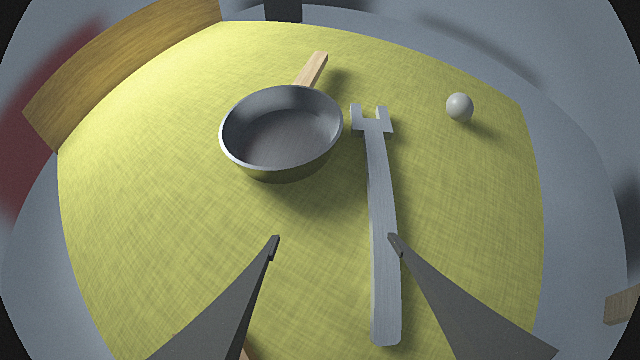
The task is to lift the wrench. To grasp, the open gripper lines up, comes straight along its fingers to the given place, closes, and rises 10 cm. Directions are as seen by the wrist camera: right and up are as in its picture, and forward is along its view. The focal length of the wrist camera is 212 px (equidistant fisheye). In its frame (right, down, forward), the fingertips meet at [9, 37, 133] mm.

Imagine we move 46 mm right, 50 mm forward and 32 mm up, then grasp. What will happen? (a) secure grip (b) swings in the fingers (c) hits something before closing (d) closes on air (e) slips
a

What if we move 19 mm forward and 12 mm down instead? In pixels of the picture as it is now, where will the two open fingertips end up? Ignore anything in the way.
[285, 245] and [379, 244]

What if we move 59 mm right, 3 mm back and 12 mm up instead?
[371, 220] and [460, 214]

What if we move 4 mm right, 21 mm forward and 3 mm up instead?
[289, 226] and [383, 224]

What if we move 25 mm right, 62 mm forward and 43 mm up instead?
[319, 174] and [393, 173]

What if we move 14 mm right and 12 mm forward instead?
[303, 233] and [400, 230]

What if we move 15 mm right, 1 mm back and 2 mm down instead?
[302, 240] and [407, 236]
